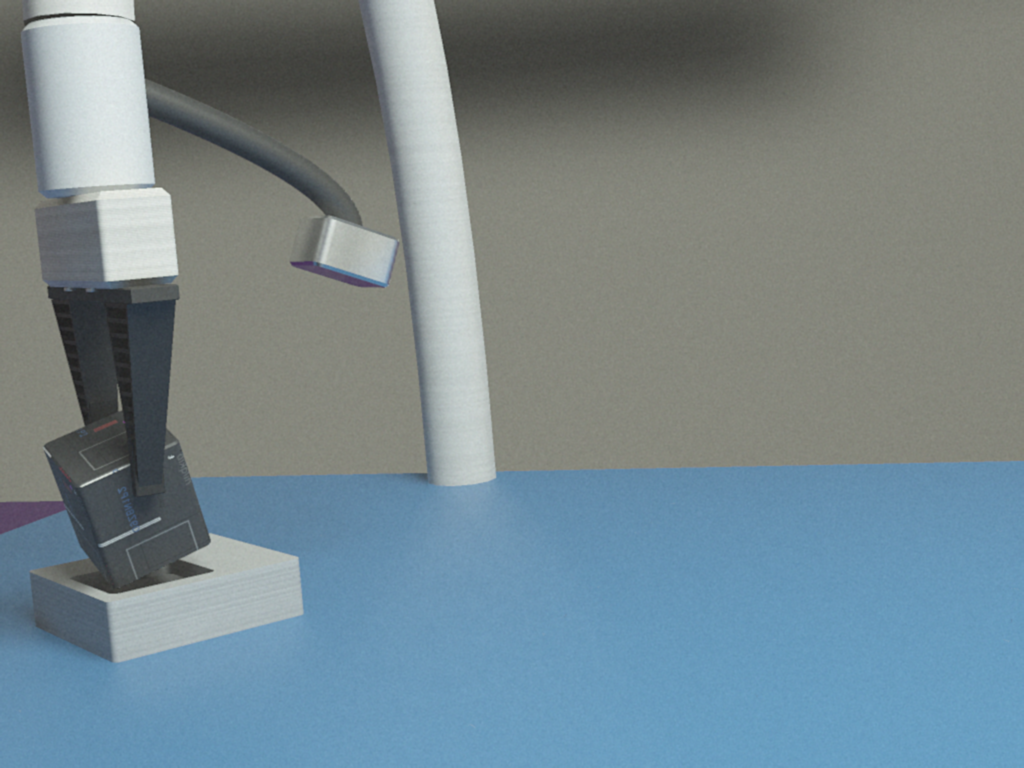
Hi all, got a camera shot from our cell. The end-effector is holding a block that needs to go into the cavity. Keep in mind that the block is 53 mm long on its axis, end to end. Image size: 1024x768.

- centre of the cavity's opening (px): x=141, y=574
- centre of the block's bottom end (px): x=145, y=544
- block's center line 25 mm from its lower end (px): x=128, y=497
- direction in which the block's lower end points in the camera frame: [0.16, 0.85, 0.50]
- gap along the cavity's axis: 12.3 mm
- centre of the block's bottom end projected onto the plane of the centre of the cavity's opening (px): x=148, y=572

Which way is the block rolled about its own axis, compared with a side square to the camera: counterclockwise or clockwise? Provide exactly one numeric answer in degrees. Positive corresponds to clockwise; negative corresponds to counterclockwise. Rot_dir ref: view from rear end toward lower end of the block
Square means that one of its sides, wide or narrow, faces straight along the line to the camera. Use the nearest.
-11

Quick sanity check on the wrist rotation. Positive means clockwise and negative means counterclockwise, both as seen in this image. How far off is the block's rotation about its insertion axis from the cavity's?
7°

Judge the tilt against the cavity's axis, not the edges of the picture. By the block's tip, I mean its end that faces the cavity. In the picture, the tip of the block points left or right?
right

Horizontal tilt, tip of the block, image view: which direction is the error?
Right

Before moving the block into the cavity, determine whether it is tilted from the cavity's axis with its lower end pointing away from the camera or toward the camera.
away

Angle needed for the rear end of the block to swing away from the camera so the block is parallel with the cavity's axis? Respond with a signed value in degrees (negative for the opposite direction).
21
